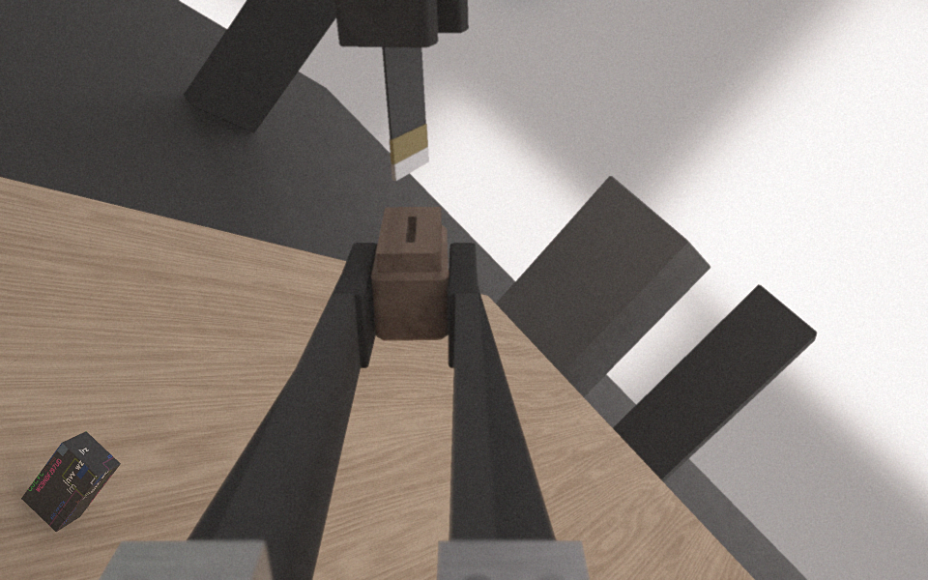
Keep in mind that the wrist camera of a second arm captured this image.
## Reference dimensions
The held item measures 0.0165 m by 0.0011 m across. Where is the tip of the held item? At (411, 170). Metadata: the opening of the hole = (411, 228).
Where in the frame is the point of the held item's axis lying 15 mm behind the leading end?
(407, 110)
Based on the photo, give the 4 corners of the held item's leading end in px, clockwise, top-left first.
(392, 180), (425, 161), (429, 161), (396, 180)
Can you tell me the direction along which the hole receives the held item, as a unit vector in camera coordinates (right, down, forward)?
[0.00, 0.89, 0.47]
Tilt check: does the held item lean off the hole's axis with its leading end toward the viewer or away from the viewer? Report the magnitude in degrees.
0 deg
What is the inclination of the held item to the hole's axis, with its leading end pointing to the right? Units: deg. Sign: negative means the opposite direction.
2
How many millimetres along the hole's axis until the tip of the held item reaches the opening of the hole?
14 mm
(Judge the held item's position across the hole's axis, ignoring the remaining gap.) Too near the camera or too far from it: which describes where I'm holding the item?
Too far from it.
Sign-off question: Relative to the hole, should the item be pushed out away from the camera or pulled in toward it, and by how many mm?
In toward the camera, 5 mm
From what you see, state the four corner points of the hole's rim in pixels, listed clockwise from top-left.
(407, 215), (416, 215), (414, 242), (405, 242)
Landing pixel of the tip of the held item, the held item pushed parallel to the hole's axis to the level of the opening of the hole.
(413, 221)
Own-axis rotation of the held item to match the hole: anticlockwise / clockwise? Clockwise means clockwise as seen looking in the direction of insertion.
Anticlockwise
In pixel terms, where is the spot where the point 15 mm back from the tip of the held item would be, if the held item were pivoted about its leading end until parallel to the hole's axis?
(409, 110)
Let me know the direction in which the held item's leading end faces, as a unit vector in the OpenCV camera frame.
[0.03, 0.88, 0.47]
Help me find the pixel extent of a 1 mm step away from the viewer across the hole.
1.5
